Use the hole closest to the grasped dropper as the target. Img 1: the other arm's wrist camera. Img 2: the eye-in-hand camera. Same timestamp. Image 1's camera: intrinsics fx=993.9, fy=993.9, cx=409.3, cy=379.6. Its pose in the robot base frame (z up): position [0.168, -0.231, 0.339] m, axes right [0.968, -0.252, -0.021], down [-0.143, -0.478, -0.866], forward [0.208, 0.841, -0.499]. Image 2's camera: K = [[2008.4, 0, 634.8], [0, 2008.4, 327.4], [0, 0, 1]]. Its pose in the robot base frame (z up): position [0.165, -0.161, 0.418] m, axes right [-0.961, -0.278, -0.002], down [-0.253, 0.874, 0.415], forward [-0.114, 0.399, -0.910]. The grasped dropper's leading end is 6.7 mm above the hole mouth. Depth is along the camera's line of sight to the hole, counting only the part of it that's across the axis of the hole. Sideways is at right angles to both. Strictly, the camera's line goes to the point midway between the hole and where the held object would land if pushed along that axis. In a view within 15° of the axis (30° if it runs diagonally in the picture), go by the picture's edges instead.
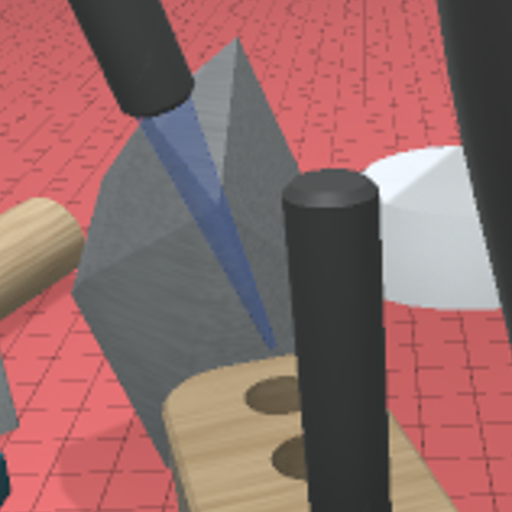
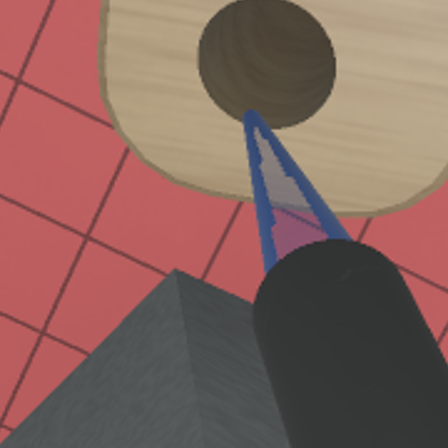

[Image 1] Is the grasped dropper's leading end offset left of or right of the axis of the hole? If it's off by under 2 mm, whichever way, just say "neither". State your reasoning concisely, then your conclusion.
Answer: Tip at (272, 346), hole at (282, 394)
Gap along the axis ≈ 6.7 mm
Pushed straight in, it lands at (276, 387)
Its miss has a component of 4.6 px left
Scale that way ≈ 7.07 px/mm
Offset = 4.6 / 7.07 = 0.7 mm
Answer: neither
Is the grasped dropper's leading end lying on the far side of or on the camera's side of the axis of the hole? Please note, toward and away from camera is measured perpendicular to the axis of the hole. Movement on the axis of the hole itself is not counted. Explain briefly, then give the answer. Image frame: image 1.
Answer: Image 1: tip at (272, 346), hole at (282, 394)
Image 2: tip at (251, 118), hole at (266, 63)
Let g be the gap along the axis, d the offset away from image 1's camera, and s the offset to the right in image 1
s ≈ -0.7 mm
In image 1 it looks 6.9 mm out along the axis: 0.86 g + 0.5 d = 6.9
In image 2 it looks 4.1 mm out along the axis: 0.34 g + 0.92 d + 0.17 s = 4.1
Solving: g = 6.8 mm, d = 2.1 mm
Answer: Far side
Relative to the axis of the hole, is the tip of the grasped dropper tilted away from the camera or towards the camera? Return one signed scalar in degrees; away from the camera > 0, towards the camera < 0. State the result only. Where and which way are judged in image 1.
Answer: 7
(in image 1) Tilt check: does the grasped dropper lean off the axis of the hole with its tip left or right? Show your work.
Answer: Tip at (272, 346)
30 mm back along its center line: (186, 157)
If it were straight, that would be at (251, 134)
The difference has a component of 66.2 px left
At about 8.22 px/mm, that's 66.2 / 8.22 = 8.1 mm
Its back end leans asin(8.1 / 30) = 16° that way, so its tip points right
Answer: Right
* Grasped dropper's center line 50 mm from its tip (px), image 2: (367, 398)
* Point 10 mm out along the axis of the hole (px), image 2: (243, 103)
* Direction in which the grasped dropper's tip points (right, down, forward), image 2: [-0.29, -0.39, 0.87]
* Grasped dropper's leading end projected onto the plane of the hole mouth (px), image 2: (266, 90)
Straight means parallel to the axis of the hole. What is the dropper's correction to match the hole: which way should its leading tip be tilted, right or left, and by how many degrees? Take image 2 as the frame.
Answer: Right, 14 degrees
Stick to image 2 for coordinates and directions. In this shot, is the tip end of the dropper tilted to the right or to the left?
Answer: It's tilted to the left.
